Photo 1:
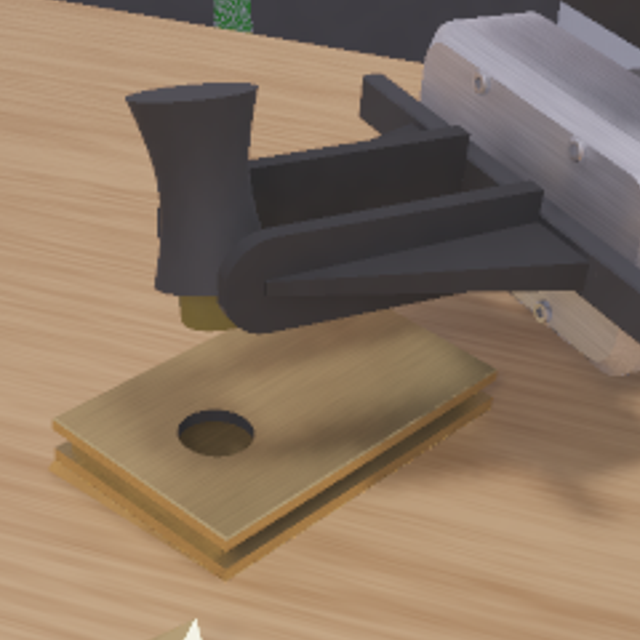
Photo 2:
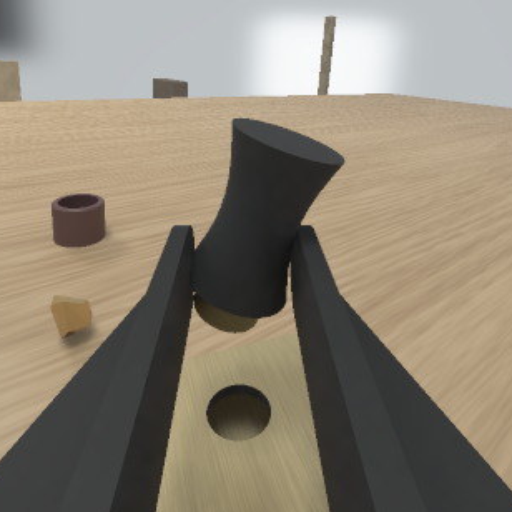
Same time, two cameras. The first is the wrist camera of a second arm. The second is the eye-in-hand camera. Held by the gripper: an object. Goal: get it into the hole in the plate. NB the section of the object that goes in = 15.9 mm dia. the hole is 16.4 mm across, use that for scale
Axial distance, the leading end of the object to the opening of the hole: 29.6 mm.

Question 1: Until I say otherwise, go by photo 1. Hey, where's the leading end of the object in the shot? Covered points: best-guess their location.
(222,320)
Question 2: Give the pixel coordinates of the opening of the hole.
(216,432)
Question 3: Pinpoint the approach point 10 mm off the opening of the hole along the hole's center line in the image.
(216,394)
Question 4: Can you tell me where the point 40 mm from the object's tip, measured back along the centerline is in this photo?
(193,107)
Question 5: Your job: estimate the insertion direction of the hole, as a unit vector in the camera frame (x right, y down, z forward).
[-0.11, 0.72, 0.69]
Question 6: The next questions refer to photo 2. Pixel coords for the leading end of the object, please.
(225,309)
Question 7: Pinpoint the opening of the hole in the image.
(238,410)
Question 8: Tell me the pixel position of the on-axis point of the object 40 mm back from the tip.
(283,151)
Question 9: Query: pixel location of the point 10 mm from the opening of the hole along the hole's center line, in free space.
(237,378)
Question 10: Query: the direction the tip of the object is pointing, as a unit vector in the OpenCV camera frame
[-0.31, 0.91, 0.27]
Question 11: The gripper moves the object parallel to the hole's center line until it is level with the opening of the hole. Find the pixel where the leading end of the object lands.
(228,410)
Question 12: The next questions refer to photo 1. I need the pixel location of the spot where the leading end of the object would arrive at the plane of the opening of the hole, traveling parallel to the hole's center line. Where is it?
(220,439)
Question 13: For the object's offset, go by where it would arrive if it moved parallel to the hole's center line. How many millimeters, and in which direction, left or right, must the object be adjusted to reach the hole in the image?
1 mm, left
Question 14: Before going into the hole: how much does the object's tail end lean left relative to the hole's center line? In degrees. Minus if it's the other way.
+8
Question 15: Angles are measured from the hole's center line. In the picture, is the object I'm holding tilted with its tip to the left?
No
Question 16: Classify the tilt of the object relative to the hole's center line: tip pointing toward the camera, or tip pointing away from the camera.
toward
